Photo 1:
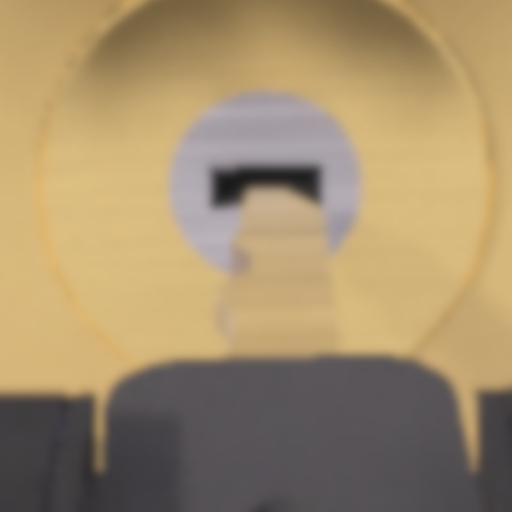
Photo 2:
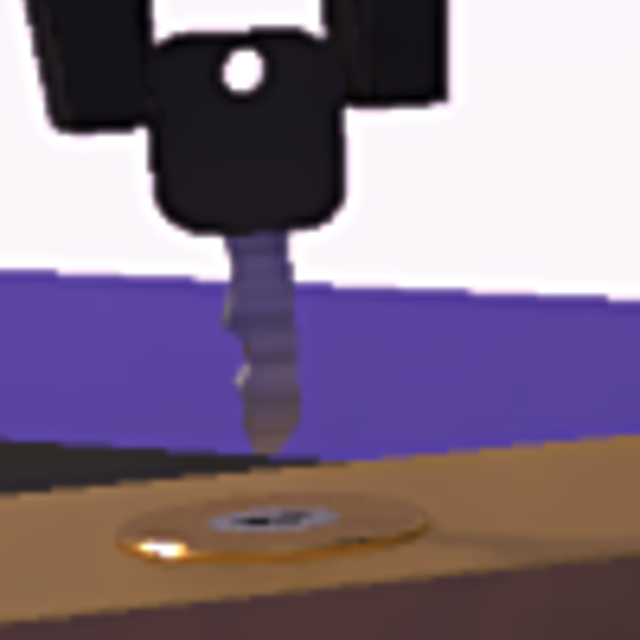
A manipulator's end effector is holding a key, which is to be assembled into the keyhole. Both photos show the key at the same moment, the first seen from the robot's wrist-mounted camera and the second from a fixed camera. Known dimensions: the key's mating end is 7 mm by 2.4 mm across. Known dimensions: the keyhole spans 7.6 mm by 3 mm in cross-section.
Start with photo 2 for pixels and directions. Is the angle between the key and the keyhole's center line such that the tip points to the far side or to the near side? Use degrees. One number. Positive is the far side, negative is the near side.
+2
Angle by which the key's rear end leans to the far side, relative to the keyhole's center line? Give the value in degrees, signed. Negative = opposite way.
-2
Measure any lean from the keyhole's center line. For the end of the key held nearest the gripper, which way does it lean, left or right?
right
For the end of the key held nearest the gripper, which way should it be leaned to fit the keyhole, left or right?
left
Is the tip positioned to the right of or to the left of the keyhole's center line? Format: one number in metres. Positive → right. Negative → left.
-0.0003
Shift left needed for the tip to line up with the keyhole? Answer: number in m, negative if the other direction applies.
-0.0003
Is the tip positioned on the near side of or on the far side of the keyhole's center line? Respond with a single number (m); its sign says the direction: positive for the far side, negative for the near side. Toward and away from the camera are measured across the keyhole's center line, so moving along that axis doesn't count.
+0.0013
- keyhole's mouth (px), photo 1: (265, 185)
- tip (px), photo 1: (266, 207)
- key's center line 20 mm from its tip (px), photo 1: (277, 375)
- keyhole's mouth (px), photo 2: (272, 520)
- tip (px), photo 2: (264, 452)
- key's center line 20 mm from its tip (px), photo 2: (253, 242)
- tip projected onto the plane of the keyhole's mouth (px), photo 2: (269, 518)
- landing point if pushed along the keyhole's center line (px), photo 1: (265, 166)
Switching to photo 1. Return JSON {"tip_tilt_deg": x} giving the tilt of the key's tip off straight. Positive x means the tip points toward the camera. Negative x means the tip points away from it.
{"tip_tilt_deg": 3}
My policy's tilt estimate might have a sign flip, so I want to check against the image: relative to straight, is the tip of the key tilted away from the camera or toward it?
The tip is tilted toward the camera.
